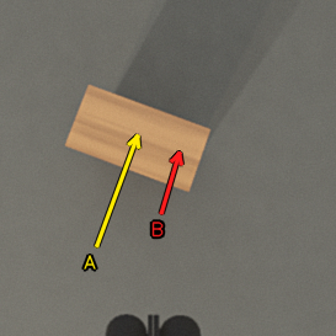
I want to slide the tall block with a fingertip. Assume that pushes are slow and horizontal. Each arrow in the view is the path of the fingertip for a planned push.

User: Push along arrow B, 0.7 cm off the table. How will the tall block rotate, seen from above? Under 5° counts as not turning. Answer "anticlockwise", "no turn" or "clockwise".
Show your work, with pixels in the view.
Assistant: The push goes from [161, 212] to [179, 153].
In the view, it goes mostly up.
The center of mass is at [139, 143]. Projected to the push's height, it's at [141, 147].
The push's line passes right of the center of mass.
Pushing up, right of the center of mass, turns it counterclockwise.
Answer: anticlockwise
